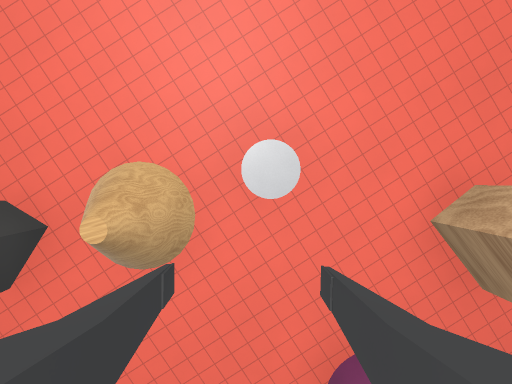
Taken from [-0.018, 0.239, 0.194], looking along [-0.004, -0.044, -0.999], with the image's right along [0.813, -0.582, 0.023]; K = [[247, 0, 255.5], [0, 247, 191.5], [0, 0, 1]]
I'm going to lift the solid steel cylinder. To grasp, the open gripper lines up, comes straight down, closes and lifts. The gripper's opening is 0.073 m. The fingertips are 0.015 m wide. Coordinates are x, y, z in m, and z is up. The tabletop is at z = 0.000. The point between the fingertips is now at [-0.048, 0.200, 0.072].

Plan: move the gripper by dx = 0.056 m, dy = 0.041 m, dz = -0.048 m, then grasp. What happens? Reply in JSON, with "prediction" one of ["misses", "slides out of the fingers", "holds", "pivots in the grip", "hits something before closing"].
{"prediction": "holds"}

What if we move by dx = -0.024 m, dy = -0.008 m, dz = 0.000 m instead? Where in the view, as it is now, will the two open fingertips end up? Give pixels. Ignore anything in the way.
[145, 318] and [291, 320]

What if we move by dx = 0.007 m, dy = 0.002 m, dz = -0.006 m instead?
[187, 262] and [326, 265]

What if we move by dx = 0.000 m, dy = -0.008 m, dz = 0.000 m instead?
[184, 290] and [329, 292]
